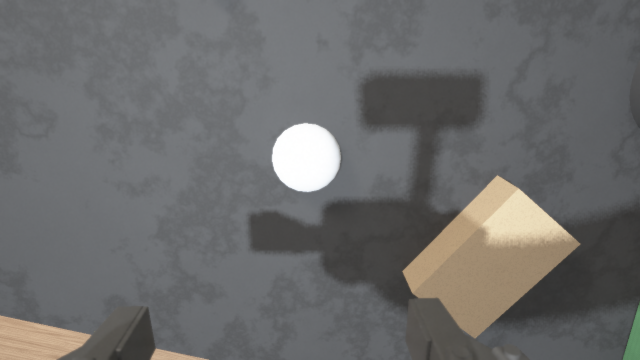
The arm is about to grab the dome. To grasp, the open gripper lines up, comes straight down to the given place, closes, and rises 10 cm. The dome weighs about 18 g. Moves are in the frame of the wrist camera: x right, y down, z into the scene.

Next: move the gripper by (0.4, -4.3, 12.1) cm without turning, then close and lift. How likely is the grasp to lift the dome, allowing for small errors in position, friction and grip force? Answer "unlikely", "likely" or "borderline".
unlikely

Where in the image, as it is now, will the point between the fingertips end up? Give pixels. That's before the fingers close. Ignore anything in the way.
(304, 193)
